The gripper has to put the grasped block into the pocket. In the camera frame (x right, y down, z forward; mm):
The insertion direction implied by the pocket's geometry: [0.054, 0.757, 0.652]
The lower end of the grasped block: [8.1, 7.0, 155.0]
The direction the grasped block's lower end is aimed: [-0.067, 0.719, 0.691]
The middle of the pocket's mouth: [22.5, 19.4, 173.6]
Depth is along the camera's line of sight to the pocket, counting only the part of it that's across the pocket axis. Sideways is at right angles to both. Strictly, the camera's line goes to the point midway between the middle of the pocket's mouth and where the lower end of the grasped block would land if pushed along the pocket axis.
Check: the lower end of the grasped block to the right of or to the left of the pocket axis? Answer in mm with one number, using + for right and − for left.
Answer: -13
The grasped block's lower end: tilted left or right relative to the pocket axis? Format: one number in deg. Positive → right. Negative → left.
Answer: -7
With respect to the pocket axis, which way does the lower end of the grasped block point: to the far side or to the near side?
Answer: far side
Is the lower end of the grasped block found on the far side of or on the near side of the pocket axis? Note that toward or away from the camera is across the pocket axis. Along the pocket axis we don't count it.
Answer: near side
